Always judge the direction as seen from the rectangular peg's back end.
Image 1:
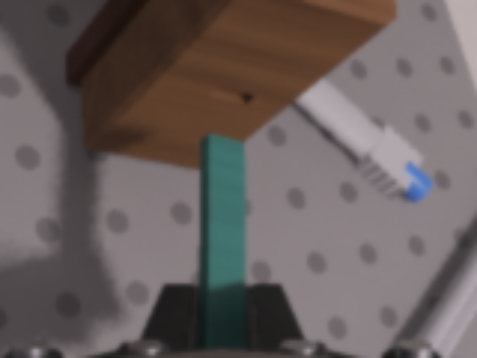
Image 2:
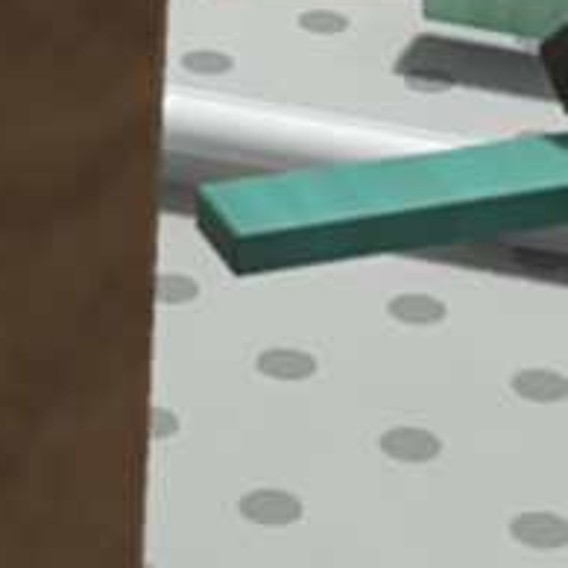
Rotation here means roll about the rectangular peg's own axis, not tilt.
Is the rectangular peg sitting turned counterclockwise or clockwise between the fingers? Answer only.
clockwise
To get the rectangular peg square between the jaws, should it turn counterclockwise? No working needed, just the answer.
yes
